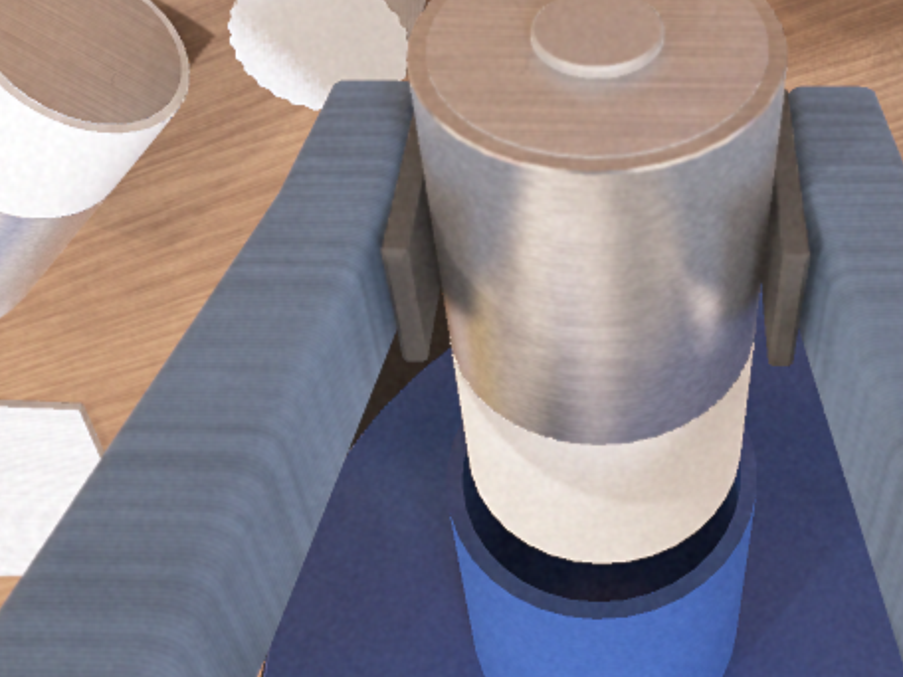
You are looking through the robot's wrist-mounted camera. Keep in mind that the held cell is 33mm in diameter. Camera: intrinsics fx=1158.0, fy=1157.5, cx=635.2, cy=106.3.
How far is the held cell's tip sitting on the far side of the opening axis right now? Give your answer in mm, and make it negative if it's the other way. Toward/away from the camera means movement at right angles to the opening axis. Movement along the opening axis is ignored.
-1.3

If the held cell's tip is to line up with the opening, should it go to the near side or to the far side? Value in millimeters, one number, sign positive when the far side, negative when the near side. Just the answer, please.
+1.3

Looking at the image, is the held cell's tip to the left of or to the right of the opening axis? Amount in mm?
Right, 0.4 mm

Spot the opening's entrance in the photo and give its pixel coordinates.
(602, 465)

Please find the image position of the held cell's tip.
(604, 435)

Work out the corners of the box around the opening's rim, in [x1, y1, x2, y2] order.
[462, 353, 740, 600]

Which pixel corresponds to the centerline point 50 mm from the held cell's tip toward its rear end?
(599, 131)

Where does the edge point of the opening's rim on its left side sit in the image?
(462, 470)

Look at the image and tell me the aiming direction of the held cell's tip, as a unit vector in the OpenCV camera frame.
[-0.01, 0.75, 0.66]

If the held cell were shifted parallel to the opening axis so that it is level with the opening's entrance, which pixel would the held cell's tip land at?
(605, 474)
